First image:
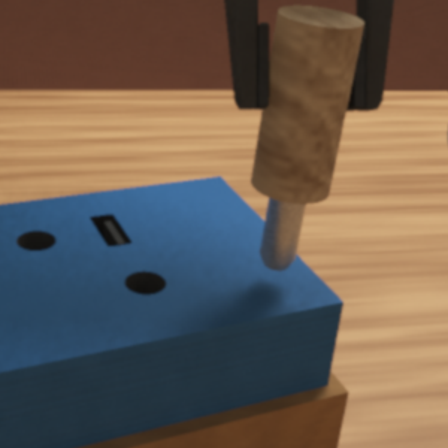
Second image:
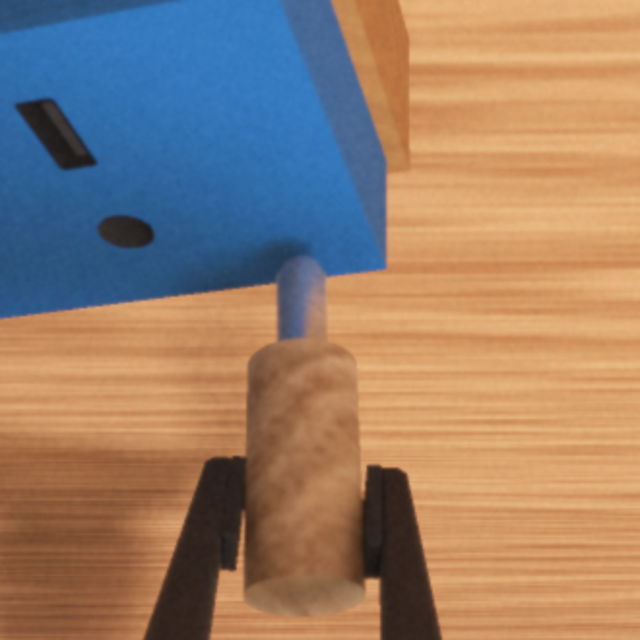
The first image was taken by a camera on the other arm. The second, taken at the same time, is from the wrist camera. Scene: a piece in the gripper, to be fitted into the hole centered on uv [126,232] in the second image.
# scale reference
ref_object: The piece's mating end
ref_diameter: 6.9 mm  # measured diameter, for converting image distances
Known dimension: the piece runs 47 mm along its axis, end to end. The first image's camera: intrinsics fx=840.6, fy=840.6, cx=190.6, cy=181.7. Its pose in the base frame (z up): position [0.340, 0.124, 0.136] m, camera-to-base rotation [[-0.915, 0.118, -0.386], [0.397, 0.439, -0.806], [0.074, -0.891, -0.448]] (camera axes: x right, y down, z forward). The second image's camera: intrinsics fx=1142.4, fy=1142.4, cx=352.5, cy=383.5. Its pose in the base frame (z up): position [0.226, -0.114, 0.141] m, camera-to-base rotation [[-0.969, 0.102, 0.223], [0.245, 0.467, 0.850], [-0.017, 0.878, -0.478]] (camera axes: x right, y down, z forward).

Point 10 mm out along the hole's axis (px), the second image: (117,293)
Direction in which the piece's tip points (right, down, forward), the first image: [-0.12, 0.90, 0.41]
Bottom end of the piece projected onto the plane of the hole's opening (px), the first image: (273,283)
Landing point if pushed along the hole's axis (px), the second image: (302,240)

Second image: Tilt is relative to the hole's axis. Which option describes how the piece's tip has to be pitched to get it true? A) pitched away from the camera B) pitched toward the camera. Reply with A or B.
B

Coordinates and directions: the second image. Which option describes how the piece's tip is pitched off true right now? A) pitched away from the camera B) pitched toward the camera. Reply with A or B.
A

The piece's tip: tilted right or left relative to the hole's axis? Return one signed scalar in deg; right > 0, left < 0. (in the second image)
-2

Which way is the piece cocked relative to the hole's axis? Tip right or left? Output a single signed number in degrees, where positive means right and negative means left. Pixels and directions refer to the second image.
-2
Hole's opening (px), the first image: (145,282)
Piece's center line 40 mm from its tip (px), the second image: (303,537)
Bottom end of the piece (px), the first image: (275,264)

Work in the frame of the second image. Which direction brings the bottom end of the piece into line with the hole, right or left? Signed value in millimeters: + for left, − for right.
24.3

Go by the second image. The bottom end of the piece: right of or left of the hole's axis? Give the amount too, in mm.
Right, 24.3 mm
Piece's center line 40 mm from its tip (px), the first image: (313,59)
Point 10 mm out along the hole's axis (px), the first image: (148,236)
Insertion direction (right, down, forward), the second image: [0.02, -0.88, 0.48]
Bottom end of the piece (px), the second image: (301,266)
